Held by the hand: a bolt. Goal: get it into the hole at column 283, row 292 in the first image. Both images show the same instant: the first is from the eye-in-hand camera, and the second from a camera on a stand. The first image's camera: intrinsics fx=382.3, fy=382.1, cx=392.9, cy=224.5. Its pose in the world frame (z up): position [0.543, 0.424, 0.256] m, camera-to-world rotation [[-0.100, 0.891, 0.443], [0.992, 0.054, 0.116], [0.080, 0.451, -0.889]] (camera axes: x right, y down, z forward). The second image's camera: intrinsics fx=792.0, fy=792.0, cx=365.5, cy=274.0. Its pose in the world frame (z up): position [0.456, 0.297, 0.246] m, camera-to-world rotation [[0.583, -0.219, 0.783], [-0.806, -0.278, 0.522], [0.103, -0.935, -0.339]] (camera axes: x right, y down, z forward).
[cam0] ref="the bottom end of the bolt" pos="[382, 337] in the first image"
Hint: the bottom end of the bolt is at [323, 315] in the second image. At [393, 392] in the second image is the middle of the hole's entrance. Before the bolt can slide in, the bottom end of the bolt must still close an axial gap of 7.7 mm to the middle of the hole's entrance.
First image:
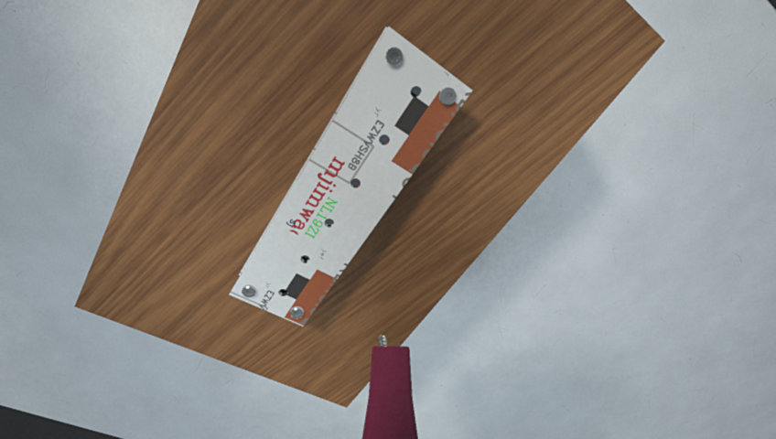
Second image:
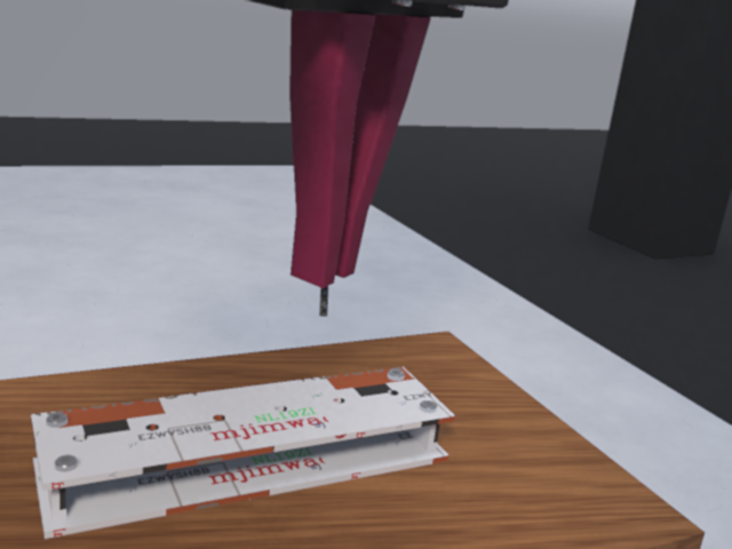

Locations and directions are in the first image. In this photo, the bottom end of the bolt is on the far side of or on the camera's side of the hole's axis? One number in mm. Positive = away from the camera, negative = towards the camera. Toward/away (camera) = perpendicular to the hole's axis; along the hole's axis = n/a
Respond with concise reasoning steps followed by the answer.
The first image: tip at [382, 337], hole at [283, 292]
The second image: tip at [323, 315], hole at [393, 392]
Let g be the gap along the axis, d the offset away from the first image's camera, and s the offset to the right in the first image
s ≈ 38.7 mm
In the first image it looks 7.9 mm out along the axis: 0.62 g + 0.77 d - 0.16 s = 7.9
In the second image it looks 21.5 mm out along the axis: 0.88 g + 0.39 d + 0.25 s = 21.5
Solving: g = 8.3 mm, d = 11.6 mm
So: 11.6
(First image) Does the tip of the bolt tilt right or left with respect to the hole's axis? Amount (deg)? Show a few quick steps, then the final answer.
Tip at [382, 337]
10 mm back along its center line: [386, 358]
If it were straight, that would be at [383, 357]
The difference has a component of 2.8 px right
At about 2.74 px/mm, that's 2.8 / 2.74 = 1.0 mm
Its tail end leans asin(1.0 / 10) = 6° that way, so its tip points left
So: 6° left
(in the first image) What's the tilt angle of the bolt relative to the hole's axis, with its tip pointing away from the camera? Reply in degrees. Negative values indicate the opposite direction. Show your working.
Tip at [382, 337]
10 mm back along its center line: [386, 358]
If it were straight, that would be at [383, 357]
The difference has a component of 1.1 px away from the camera
At about 2.06 px/mm, that's 1.1 / 2.06 = 0.5 mm
Its tail end leans asin(0.5 / 10) = 3° that way, so its tip points towards the camera
So: -3
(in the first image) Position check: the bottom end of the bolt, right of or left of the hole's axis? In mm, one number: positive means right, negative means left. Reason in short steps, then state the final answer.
Tip at [382, 337], hole at [283, 292]
Gap along the axis ≈ 7.7 mm
Pushed straight in, it lands at [381, 323]
Its miss has a component of 100.3 px right
Scale that way ≈ 2.6 px/mm
Offset = 100.3 / 2.6 = 38.6 mm
So: 38.6
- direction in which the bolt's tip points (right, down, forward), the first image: [-0.17, -0.51, 0.85]
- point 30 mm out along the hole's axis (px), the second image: [405, 296]
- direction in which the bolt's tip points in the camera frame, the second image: [-0.06, 0.97, 0.24]
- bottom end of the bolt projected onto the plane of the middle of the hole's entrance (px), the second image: [321, 337]
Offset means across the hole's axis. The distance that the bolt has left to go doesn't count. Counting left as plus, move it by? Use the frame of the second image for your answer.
-24.0 mm
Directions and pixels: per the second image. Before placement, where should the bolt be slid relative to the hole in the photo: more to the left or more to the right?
It should be slid more to the right.
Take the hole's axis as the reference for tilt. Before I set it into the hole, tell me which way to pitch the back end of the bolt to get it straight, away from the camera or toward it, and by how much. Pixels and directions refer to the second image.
Toward the camera by 6°
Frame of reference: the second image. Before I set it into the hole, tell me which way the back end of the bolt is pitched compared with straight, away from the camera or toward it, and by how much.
Away from the camera by 6°
